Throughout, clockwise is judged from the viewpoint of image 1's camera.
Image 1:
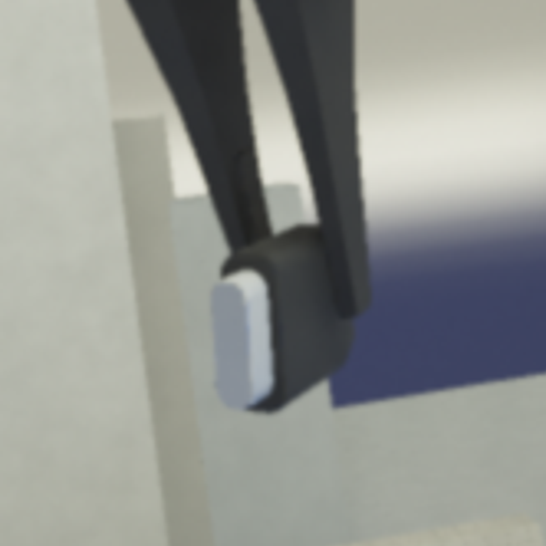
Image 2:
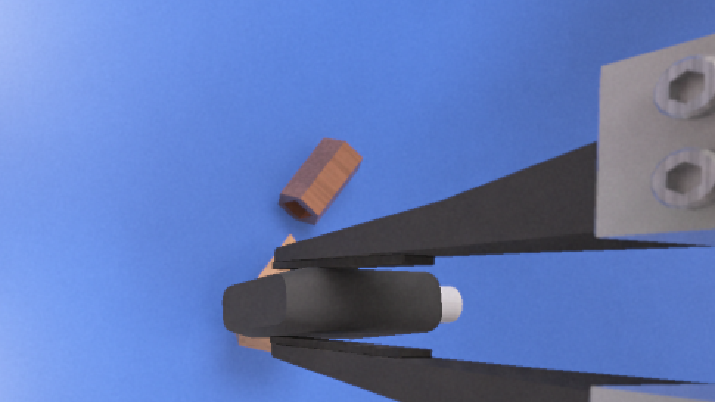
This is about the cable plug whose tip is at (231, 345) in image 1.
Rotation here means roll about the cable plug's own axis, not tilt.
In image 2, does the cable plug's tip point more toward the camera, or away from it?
away

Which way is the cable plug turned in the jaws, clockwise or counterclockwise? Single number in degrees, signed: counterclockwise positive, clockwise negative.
-7.5
